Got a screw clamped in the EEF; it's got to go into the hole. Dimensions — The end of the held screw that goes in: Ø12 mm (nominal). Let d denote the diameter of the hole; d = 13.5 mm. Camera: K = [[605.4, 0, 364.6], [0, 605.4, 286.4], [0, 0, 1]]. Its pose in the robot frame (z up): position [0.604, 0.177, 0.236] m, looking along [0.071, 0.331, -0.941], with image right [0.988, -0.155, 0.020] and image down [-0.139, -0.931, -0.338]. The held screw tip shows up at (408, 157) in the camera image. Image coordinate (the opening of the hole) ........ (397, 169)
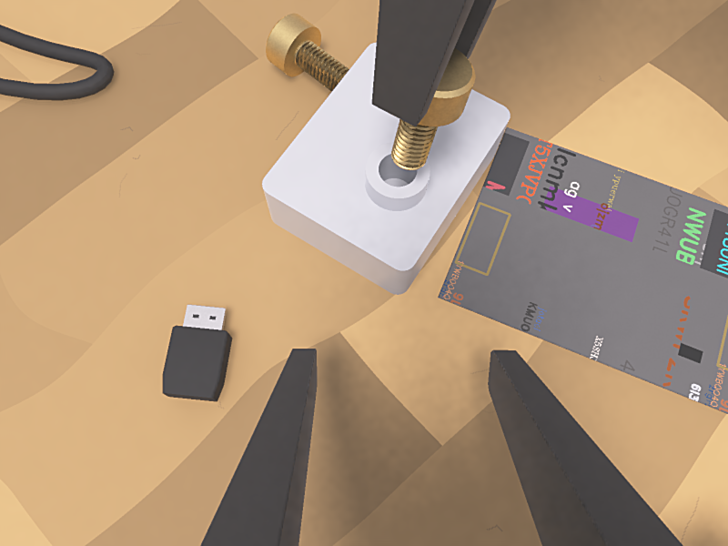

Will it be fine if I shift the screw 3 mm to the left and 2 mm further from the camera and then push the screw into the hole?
No. Tilt the screw's back end 6° to the left and 12° nearer to the camera, pivoting on its lower end. Then make that move, and push it straight in.
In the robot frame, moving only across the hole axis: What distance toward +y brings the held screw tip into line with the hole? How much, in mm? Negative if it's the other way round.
3
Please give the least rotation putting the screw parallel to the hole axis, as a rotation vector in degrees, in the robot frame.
[9, -9, 0]
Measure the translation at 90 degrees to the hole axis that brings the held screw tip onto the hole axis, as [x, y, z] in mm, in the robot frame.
[-2.0, 3.2, 0.0]
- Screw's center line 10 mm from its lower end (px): (415, 135)
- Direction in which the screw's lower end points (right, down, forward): [-0.15, 0.50, 0.85]
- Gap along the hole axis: 13 mm
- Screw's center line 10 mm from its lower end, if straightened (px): (411, 139)
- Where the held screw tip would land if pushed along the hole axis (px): (405, 176)
